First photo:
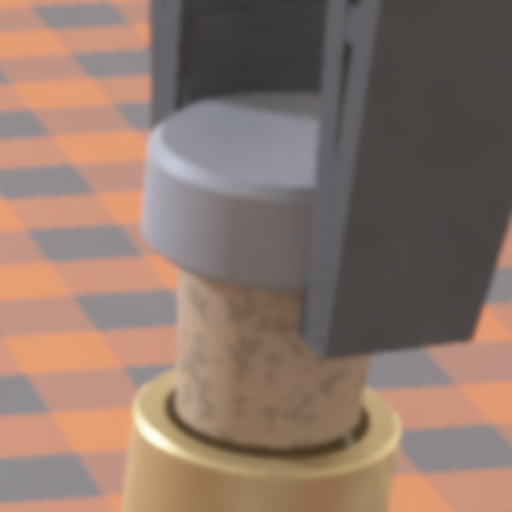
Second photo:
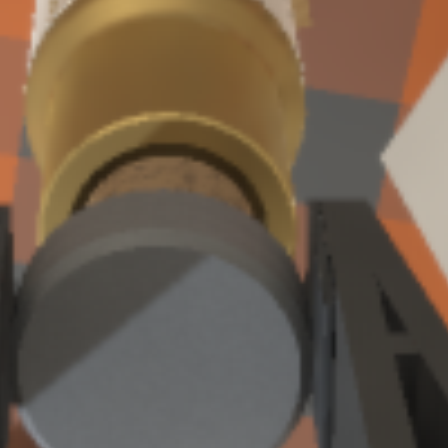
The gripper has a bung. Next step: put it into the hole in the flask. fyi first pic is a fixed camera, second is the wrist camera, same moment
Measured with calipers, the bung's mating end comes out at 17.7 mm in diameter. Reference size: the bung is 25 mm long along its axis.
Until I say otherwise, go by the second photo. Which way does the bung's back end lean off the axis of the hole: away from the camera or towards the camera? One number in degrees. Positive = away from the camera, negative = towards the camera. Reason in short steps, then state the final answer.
Leading end at (167, 238)
20 mm back along its center line: (160, 343)
If it were straight, that would be at (169, 340)
The difference has a component of 2.6 px away from the camera
At about 10.84 px/mm, that's 2.6 / 10.84 = 0.2 mm
Its back end leans asin(0.2 / 20) = 1° that way, so its leading end points towards the camera
Answer: +1
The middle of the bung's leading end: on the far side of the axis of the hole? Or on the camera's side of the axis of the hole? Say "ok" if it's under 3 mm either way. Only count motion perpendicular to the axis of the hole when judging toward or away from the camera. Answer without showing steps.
ok
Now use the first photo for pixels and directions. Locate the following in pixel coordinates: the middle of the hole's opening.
(266, 413)
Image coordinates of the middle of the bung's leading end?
(267, 408)
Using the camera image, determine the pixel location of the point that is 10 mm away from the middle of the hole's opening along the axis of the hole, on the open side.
(280, 310)
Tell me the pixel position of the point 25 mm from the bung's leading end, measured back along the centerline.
(294, 142)
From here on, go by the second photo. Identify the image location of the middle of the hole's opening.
(167, 236)
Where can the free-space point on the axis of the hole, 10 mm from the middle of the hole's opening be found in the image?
(168, 284)
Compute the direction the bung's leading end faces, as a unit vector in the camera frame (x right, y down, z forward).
[0.04, -0.50, 0.87]
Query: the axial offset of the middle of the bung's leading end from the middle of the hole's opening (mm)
0.5 mm
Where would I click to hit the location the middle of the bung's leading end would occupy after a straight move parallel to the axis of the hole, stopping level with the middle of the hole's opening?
(167, 236)
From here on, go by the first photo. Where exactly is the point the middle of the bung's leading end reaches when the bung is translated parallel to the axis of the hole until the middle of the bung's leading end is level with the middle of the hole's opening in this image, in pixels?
(266, 413)
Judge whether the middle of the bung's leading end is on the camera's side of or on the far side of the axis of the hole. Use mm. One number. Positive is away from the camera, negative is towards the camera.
0.0
